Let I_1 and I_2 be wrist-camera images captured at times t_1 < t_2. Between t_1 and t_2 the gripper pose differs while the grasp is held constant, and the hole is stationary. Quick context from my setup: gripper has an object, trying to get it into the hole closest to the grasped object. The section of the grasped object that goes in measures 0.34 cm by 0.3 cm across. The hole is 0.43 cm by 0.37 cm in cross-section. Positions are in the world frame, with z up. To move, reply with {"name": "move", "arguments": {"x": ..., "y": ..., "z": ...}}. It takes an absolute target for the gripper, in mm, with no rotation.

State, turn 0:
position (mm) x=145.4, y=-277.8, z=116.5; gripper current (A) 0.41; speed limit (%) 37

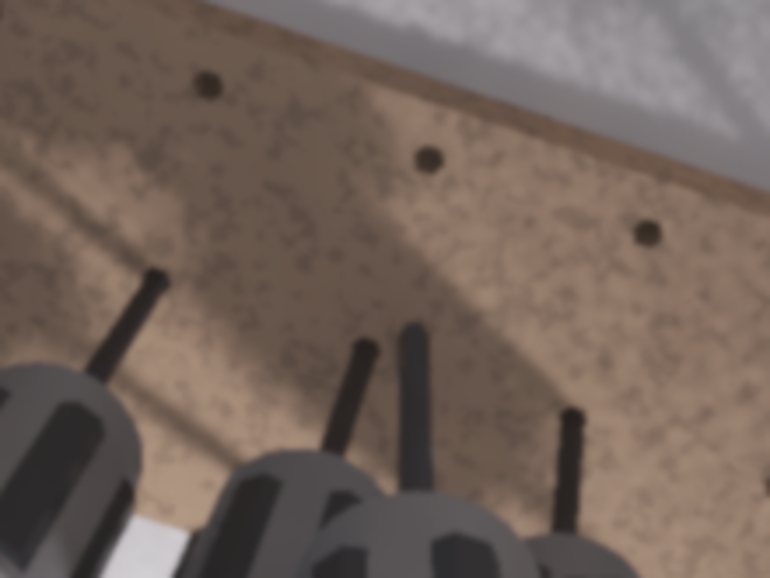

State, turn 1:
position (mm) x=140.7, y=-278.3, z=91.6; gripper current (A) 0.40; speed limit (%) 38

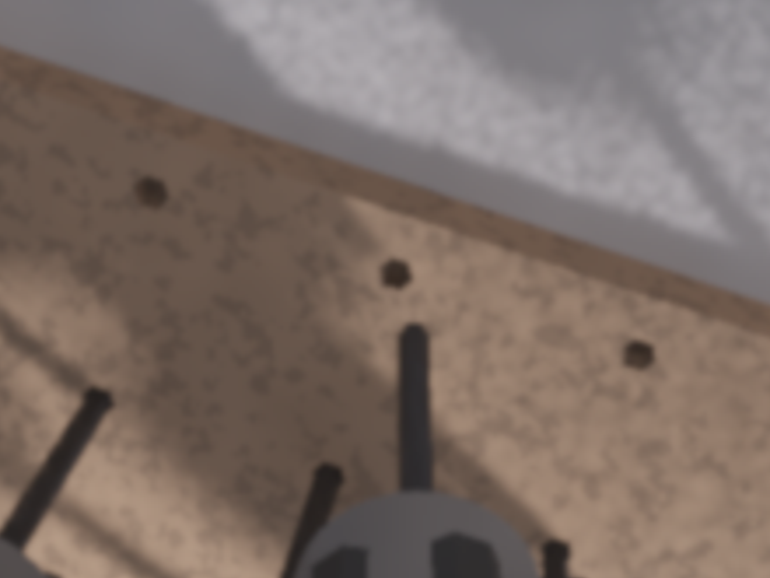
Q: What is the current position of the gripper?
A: x=140.7, y=-278.3, z=91.6
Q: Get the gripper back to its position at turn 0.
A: {"name": "move", "arguments": {"x": 145.4, "y": -277.8, "z": 116.5}}
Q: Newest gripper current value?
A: 0.40 A
